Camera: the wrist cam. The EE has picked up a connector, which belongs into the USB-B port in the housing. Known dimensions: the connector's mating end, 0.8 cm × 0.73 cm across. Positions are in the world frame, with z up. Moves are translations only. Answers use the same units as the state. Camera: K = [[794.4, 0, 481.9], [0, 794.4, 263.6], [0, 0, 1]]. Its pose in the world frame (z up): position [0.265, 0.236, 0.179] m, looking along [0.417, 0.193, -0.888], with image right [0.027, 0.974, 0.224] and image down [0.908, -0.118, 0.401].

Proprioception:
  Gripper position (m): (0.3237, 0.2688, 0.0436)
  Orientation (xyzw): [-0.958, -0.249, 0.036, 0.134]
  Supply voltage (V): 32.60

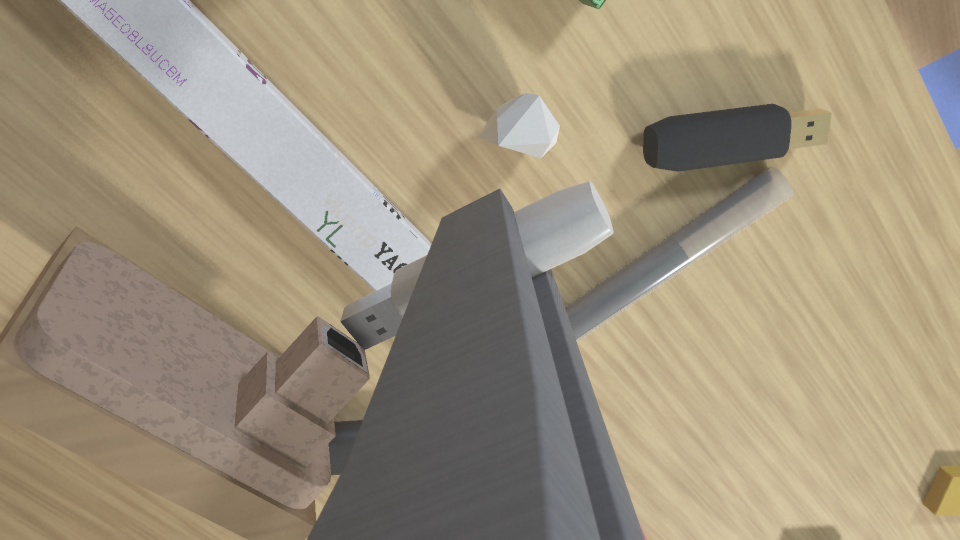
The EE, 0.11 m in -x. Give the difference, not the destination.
(-0.1100, 0.0000, 0.0000)
